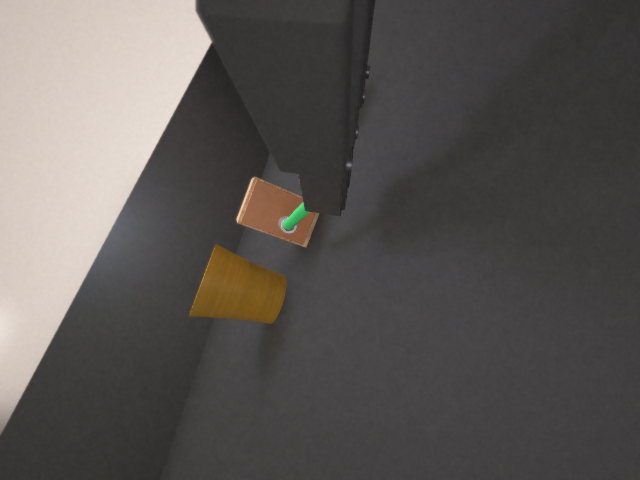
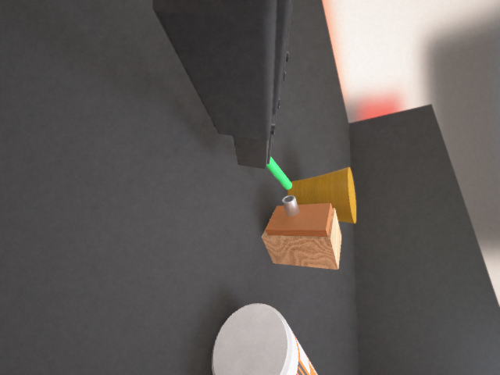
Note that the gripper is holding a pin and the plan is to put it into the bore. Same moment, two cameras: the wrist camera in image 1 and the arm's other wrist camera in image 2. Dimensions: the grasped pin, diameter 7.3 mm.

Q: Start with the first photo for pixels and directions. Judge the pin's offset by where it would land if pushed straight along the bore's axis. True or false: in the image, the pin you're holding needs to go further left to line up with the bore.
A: False
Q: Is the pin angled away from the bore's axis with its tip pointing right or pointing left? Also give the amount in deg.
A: left, 12°
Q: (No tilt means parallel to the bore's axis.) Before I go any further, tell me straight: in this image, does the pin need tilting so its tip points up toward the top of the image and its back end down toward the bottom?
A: Yes
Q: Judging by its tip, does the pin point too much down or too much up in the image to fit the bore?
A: down
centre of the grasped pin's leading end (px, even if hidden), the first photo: (287, 225)
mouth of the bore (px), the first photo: (289, 225)
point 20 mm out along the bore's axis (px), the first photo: (295, 228)
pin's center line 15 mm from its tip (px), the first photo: (296, 217)
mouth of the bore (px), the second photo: (288, 198)
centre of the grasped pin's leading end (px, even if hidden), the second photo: (288, 186)
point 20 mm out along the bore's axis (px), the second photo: (281, 179)
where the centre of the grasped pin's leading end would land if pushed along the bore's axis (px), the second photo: (292, 198)
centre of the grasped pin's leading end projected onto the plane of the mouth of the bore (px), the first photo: (284, 223)
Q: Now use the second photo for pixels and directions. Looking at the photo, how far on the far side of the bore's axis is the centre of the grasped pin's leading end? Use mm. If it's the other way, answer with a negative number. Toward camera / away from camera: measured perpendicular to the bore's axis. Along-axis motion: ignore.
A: -2
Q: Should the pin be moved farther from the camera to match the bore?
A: Yes
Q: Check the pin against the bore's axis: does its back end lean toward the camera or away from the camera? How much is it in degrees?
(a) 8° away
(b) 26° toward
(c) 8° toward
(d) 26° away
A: b
